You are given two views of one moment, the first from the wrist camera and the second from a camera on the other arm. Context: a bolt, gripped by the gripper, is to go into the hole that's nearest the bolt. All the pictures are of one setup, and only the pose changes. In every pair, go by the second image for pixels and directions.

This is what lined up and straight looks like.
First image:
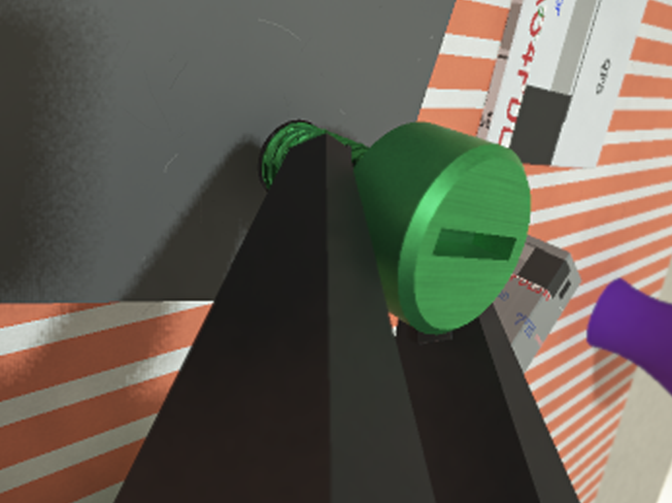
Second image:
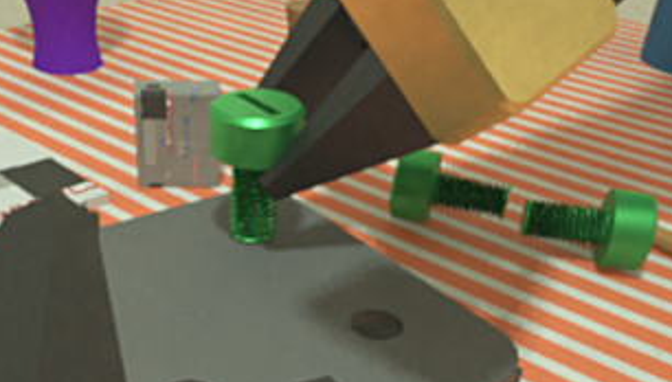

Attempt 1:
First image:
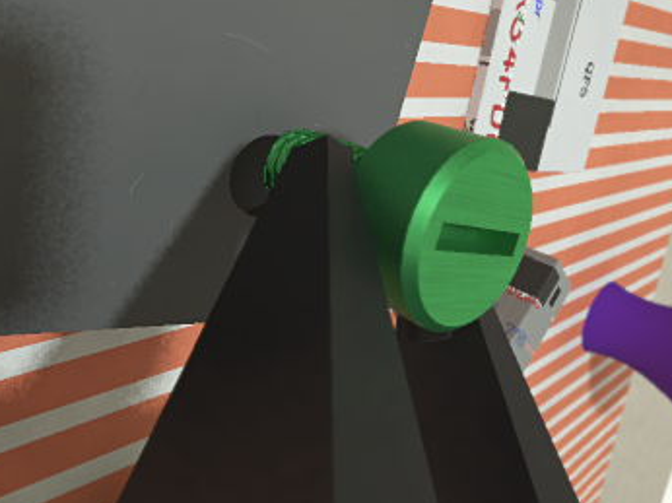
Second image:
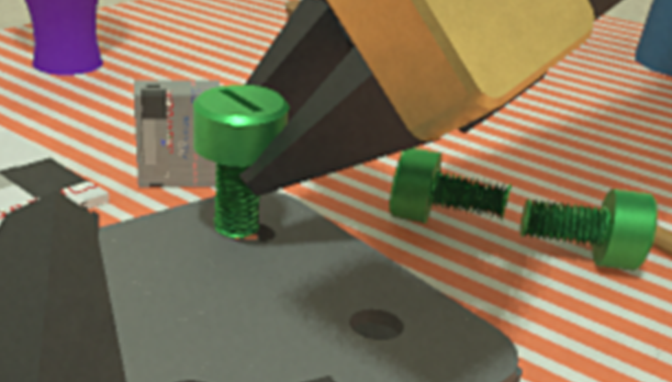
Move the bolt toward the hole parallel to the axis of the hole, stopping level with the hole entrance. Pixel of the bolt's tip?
(236,228)
